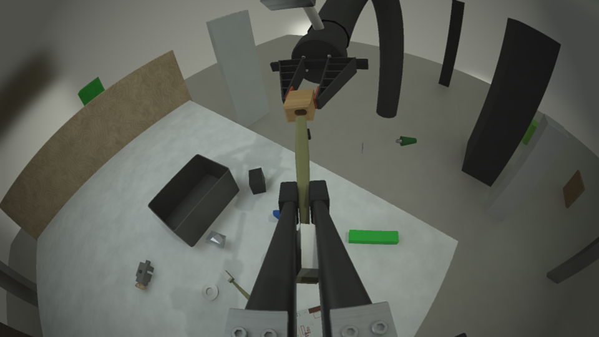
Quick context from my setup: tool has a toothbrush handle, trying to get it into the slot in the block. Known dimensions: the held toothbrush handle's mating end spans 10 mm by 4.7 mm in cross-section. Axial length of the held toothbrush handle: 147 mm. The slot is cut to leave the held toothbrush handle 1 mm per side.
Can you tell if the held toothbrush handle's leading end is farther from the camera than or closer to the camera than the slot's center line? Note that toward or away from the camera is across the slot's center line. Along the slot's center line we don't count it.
farther

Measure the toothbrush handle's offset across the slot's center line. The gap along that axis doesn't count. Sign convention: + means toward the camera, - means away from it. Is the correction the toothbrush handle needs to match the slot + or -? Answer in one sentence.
The correction is +.

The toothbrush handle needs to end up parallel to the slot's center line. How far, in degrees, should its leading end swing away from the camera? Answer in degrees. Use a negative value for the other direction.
-7

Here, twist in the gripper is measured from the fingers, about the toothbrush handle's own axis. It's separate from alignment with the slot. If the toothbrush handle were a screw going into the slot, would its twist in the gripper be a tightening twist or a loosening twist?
It would be a tightening twist of 14 degrees.

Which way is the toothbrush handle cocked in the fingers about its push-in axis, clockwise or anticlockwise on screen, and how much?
clockwise, 14°

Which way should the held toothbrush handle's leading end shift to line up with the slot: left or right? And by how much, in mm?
2 mm left

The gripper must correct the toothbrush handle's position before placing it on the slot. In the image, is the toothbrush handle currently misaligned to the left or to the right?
To the right

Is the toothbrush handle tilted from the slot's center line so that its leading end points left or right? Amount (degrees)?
8° left

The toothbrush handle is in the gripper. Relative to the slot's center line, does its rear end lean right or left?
right

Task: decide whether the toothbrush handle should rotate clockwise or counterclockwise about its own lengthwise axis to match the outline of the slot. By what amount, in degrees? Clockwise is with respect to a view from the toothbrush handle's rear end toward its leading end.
22° counterclockwise

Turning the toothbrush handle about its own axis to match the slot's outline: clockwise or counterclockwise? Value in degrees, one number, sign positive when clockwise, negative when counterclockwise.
-22

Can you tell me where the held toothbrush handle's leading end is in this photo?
(300, 117)

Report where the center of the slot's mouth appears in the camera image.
(300, 112)

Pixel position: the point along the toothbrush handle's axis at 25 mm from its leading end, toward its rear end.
(301, 131)

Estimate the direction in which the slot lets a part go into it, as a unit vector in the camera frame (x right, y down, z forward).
[0.15, -0.71, 0.69]

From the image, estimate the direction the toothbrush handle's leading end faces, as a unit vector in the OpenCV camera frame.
[-0.01, -0.65, 0.76]

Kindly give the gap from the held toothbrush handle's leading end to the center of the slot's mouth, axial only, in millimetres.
6

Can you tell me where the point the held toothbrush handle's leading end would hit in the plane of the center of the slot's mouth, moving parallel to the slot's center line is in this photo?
(301, 114)

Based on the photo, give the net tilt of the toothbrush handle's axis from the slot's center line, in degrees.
11
